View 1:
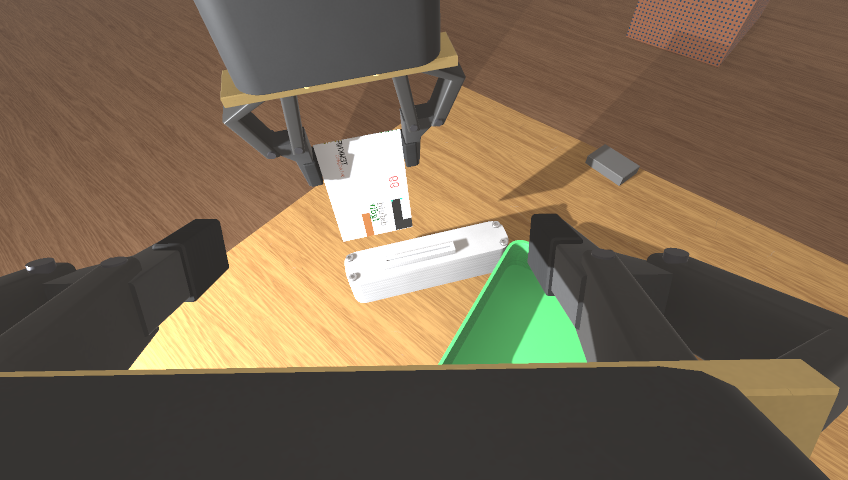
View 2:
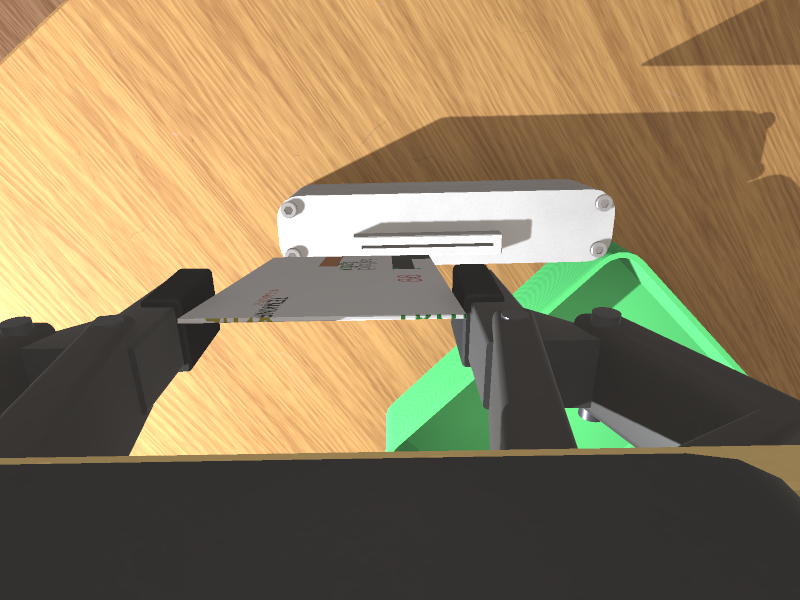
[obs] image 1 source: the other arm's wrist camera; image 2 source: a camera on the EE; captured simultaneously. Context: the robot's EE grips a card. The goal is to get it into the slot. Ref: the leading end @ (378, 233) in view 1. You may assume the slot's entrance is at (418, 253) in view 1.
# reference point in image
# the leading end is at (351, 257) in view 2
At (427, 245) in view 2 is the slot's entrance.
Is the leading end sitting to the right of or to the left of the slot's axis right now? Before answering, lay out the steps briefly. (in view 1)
Leading end at (378, 233), slot at (418, 253)
Gap along the axis ≈ 32.0 mm
Pushed straight in, it lands at (383, 256)
Its miss has a component of 35.3 px left
Scale that way ≈ 1.21 px/mm
Offset = 35.3 / 1.21 = 29.2 mm
Answer: left
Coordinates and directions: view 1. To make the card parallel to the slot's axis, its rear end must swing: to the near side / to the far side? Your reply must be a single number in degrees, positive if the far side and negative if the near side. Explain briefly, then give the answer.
If it were straight, the card would be seen about 38° from end-on
It's seen about 45° from end-on
Its rear end leans 45 - 38 = 7° to the far side, so its leading end points to the near side
Answer: -7
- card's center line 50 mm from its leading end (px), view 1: (367, 182)
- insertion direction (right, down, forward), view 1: [0.05, 0.58, 0.81]
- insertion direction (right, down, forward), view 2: [-0.01, -0.33, 0.94]
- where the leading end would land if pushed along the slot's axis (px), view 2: (356, 236)
